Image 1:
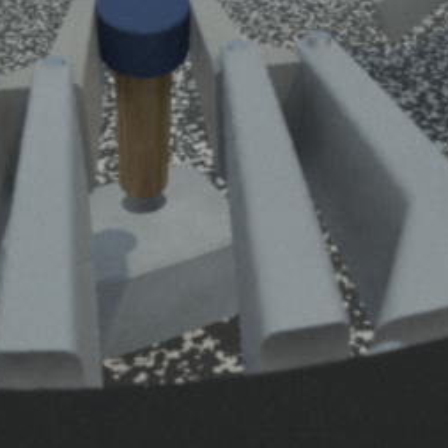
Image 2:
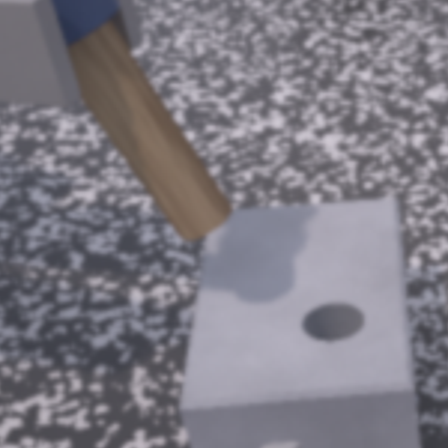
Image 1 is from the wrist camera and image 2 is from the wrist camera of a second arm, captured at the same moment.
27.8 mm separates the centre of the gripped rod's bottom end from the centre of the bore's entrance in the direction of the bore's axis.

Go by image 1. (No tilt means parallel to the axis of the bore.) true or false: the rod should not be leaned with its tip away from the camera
true

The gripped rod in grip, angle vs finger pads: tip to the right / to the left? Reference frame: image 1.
Left

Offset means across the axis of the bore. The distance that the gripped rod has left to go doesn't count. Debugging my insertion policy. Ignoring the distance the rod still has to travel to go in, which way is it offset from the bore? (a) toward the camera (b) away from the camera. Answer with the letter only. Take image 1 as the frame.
a

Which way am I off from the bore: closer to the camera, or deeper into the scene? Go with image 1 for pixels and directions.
Closer to the camera.
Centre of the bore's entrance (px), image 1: [143, 201]
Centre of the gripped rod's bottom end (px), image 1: [143, 179]
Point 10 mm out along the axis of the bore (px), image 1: [141, 178]
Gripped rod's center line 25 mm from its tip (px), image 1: [143, 124]
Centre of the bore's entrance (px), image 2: [333, 321]
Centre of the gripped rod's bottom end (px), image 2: [206, 221]
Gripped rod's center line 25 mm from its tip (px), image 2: [148, 138]
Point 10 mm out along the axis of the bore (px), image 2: [328, 291]
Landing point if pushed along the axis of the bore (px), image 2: [226, 308]
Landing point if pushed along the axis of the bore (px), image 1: [150, 249]

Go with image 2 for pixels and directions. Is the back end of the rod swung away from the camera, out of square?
Yes
